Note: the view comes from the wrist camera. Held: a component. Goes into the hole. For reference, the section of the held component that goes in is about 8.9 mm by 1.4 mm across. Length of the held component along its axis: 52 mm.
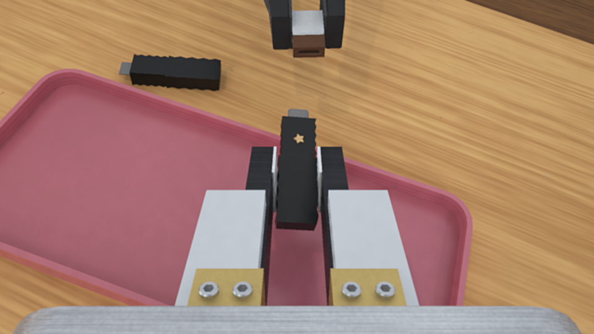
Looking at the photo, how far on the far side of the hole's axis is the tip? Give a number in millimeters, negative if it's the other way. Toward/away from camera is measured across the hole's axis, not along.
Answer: +7.5
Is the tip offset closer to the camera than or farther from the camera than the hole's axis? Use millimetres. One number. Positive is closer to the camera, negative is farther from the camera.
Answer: -7.5
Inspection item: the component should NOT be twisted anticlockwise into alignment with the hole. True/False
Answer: False
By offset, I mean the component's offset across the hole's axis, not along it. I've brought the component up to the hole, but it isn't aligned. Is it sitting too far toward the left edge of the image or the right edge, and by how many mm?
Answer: The left edge, 5.7 mm
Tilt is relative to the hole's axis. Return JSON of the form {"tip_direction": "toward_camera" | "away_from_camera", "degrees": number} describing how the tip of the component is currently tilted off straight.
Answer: {"tip_direction": "toward_camera", "degrees": 3}
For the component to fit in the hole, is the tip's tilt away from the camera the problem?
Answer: No
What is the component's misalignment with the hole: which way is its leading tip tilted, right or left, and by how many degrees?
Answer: Right, 3 degrees
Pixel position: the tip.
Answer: (298, 109)
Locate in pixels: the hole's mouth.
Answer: (308, 52)
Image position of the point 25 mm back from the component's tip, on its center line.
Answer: (297, 162)
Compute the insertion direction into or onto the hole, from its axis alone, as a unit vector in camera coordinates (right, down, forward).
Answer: [-0.03, -0.86, 0.50]
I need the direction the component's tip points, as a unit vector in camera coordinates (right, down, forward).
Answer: [0.02, -0.89, 0.45]
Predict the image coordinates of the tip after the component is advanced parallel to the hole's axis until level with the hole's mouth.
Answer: (296, 64)
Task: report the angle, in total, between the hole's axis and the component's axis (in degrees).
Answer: 4
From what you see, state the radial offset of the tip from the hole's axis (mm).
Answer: 9.4
